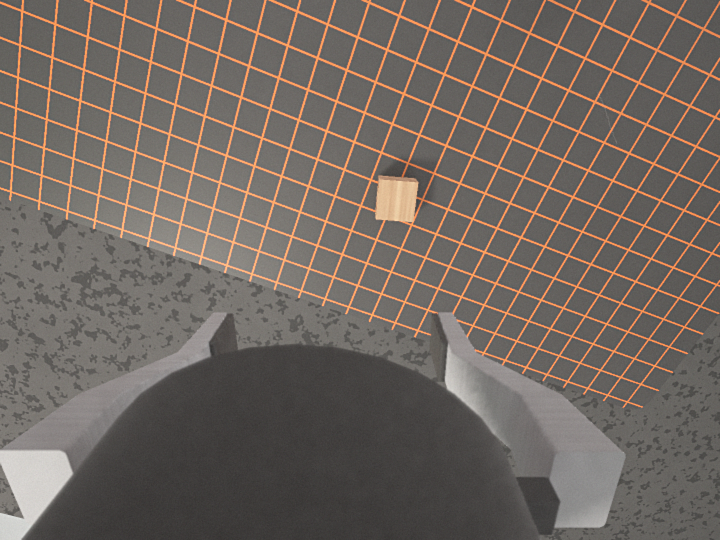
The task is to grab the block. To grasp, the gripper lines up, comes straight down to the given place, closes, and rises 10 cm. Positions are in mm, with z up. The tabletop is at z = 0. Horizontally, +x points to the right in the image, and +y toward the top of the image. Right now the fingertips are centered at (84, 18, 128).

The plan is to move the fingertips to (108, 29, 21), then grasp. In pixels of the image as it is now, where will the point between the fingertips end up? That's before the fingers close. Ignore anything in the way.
(389, 214)

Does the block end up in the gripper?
No
